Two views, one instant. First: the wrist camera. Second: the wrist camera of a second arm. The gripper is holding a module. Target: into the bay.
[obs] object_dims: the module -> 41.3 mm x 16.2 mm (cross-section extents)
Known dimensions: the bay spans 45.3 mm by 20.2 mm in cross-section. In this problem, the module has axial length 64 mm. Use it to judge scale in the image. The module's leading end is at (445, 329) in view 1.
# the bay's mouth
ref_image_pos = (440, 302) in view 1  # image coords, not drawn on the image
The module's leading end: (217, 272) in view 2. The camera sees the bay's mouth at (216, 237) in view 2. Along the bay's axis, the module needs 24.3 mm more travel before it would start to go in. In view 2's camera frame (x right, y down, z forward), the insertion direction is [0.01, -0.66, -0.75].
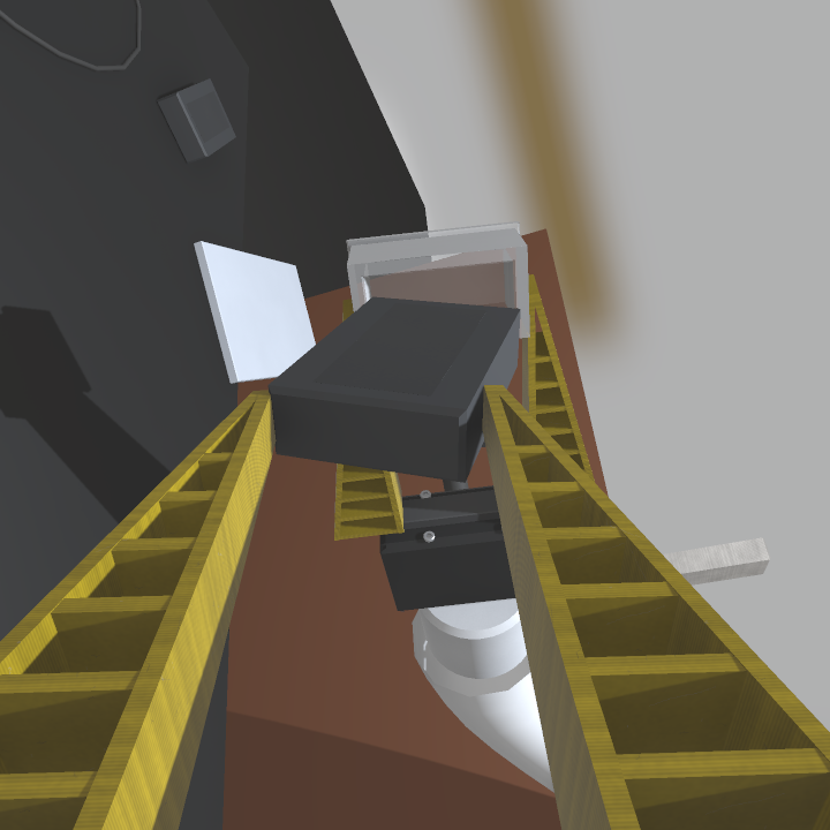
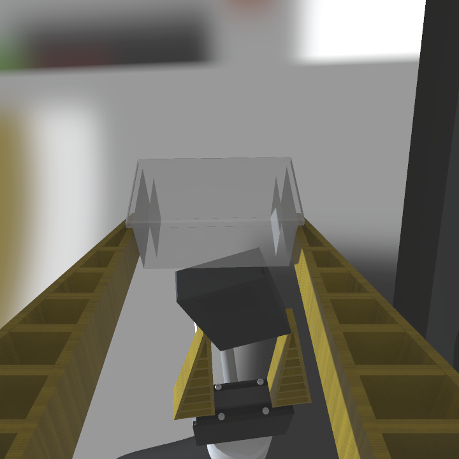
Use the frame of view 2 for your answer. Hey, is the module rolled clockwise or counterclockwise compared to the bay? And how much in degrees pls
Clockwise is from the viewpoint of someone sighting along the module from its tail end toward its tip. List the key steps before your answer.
Across its tip, its midline runs from (177, 284) to (258, 260)
Matched to the bay, that would run from (177, 280) to (259, 264)
So it's rolled about 5° clockwise
Answer: 5 deg clockwise
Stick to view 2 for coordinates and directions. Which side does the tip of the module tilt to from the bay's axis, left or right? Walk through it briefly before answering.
Tip at (217, 272)
50 mm back along its center line: (247, 319)
If it were straight, that would be at (218, 325)
The difference has a component of 28.7 px right
At about 1.84 px/mm, that's 28.7 / 1.84 = 15.6 mm
Its tail end leans asin(15.6 / 50) = 18° that way, so its tip points left
Answer: left
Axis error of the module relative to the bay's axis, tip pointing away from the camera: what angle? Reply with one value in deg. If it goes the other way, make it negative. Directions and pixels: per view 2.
-2
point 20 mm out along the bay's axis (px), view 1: (444, 324)
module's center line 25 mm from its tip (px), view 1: (419, 362)
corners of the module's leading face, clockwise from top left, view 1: (378, 300), (516, 311), (513, 359), (380, 346)
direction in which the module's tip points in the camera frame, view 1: [0.29, -0.43, 0.85]
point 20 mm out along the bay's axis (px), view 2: (216, 267)
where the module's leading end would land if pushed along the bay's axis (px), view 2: (216, 237)
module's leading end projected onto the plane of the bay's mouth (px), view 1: (440, 302)
